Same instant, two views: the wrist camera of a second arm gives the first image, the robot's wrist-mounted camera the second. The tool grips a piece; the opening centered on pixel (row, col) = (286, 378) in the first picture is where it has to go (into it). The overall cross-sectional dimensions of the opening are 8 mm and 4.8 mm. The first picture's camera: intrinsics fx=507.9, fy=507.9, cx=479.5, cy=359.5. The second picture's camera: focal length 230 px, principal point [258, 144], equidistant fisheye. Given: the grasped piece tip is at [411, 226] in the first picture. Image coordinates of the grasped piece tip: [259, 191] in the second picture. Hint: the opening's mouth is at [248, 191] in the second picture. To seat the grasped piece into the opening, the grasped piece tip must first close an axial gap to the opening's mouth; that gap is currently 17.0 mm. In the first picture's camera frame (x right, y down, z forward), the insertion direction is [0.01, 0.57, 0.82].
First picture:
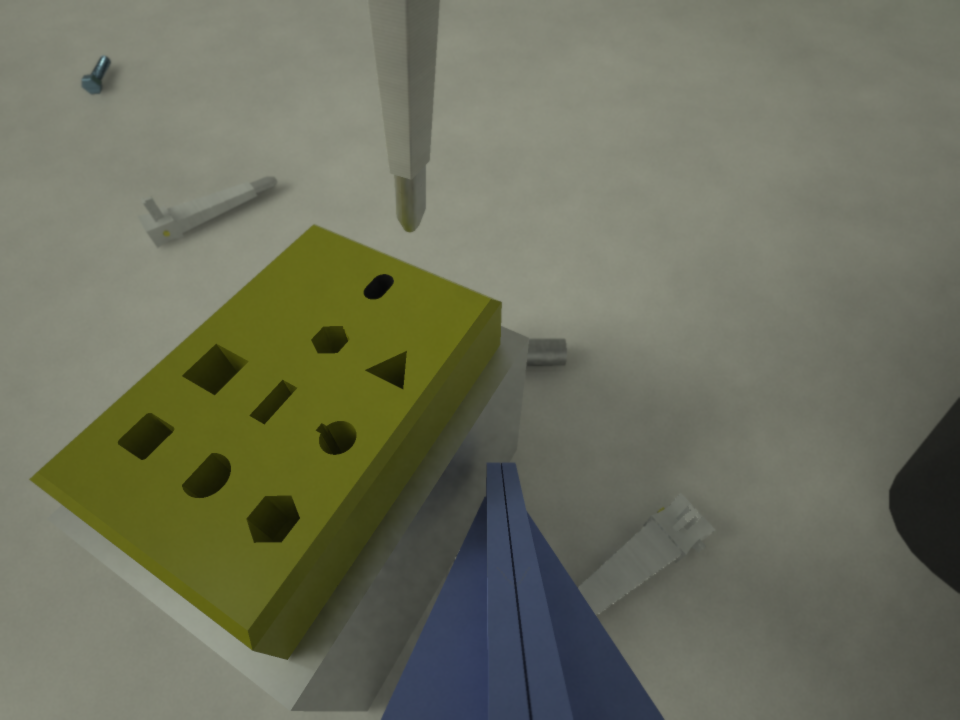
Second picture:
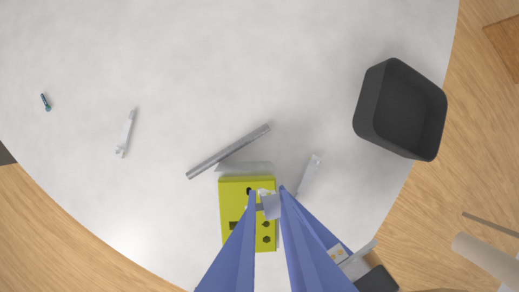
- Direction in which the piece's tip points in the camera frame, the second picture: [-0.11, 0.07, 0.99]
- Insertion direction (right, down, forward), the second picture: [-0.08, -0.06, 0.99]
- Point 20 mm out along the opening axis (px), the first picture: [360, 213]

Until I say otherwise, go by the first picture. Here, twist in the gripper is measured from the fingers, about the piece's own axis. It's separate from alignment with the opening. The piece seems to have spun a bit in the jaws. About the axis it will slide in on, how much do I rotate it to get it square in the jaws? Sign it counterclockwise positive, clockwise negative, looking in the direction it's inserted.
-10°

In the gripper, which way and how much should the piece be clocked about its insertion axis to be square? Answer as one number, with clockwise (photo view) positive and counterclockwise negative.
10°
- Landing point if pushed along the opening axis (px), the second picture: [257, 186]
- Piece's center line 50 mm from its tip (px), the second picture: [268, 202]
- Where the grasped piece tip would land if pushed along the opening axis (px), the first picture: [421, 287]
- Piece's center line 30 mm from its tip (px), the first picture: [406, 55]

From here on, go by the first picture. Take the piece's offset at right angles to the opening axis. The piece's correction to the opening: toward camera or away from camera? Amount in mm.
Away from camera, 2 mm.

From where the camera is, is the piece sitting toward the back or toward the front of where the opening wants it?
front

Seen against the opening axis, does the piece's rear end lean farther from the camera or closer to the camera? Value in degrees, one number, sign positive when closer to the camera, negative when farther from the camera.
-4

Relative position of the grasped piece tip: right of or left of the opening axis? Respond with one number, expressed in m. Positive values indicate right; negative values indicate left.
0.009

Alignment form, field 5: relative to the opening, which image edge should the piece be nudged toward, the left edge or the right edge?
Left edge

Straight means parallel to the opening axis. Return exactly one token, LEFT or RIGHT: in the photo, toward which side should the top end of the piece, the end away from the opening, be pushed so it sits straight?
LEFT

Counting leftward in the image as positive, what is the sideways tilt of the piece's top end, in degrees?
-6°
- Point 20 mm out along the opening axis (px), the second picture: [249, 197]

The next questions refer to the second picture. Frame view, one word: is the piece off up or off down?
up

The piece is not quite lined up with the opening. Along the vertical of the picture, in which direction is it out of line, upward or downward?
Upward
